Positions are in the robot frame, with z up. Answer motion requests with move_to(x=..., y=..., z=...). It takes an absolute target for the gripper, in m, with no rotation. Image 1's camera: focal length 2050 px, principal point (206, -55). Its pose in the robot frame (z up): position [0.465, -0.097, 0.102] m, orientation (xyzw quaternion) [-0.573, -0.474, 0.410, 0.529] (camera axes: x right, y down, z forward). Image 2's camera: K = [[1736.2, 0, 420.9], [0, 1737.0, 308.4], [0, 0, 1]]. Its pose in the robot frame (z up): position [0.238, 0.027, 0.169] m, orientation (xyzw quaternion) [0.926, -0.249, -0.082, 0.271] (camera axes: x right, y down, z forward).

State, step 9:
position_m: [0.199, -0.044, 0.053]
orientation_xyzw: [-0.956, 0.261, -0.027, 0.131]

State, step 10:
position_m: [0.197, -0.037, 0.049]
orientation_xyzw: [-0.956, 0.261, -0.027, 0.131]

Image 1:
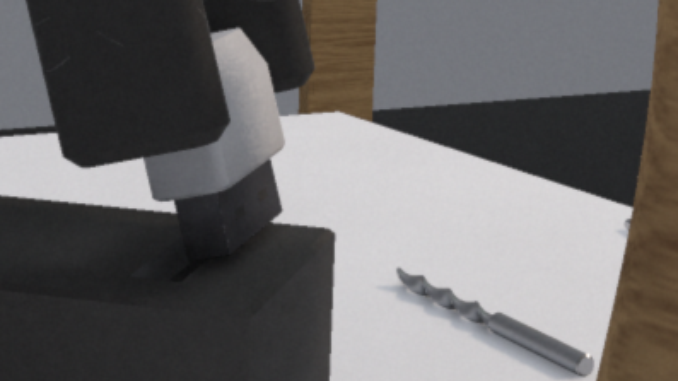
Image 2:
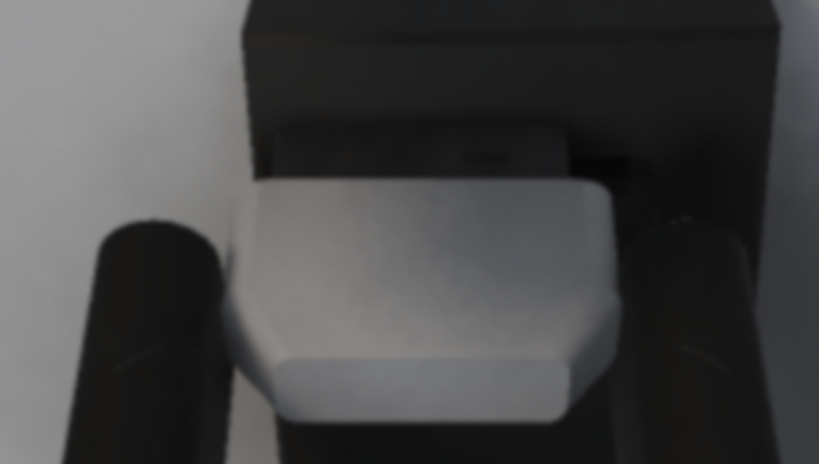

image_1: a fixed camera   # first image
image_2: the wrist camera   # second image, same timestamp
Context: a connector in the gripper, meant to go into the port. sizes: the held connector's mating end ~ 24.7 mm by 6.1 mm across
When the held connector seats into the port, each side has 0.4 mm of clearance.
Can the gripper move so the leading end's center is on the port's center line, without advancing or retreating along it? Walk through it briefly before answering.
Now at [0.197, -0.037, 0.049]
Move by [0.005, -0.008, 0.000]
x: 0.197 + 0.005 = 0.202
y: -0.037 - 0.008 = -0.045
z: 0.049 + 0.000 = 0.049
Final answer: move_to(x=0.202, y=-0.045, z=0.049)
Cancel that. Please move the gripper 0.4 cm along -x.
move_to(x=0.193, y=-0.037, z=0.049)
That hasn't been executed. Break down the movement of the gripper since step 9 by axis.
[-0.002, 0.007, -0.004]
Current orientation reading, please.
[-0.956, 0.261, -0.027, 0.131]
